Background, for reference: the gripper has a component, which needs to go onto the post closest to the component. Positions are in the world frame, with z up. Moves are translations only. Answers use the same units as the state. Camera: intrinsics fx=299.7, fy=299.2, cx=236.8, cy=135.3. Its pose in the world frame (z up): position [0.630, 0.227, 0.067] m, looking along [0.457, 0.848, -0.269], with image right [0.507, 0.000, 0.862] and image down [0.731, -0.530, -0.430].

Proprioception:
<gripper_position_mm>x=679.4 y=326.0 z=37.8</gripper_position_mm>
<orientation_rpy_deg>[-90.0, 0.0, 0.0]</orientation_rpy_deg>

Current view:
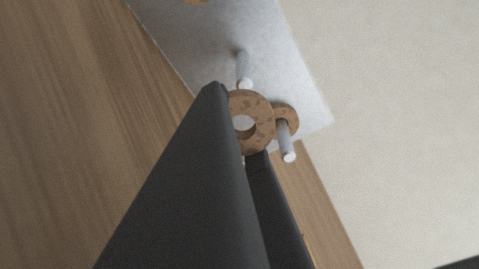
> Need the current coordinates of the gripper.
x=679.4 y=326.0 z=37.8
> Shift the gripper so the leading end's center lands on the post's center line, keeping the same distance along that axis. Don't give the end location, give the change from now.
x=-0.1 y=0.0 z=1.7
